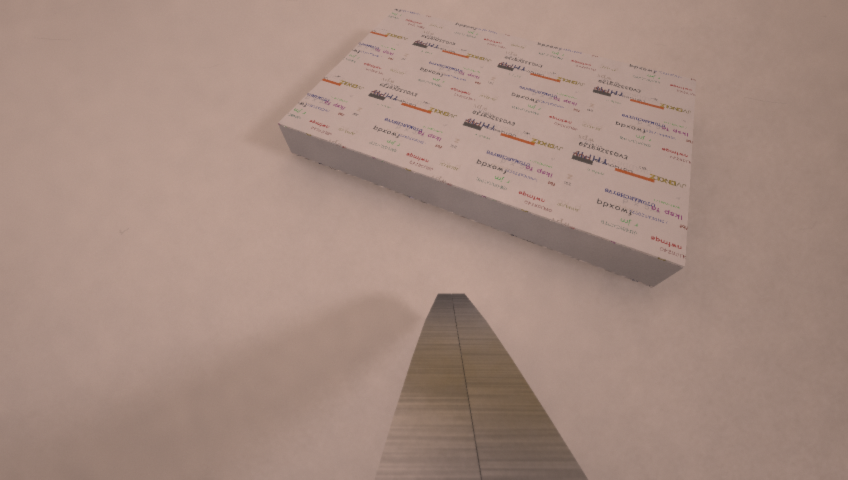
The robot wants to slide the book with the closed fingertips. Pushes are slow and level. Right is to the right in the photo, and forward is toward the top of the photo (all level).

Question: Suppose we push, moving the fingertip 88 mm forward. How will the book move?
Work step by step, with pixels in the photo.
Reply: The push goes from [450, 305] to [443, 137].
In the photo, it goes mostly up.
The center of mass is at [494, 116]. Projected to the push's height, it's at [496, 108].
The push's line passes left of the center of mass.
Pushing up, left of the center of mass, turns it clockwise.
Answer: It slides, and turns clockwise by about 10° (seen from above).

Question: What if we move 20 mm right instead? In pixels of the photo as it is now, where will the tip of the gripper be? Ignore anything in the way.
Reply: [505, 305]

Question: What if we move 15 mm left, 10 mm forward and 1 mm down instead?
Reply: [409, 281]
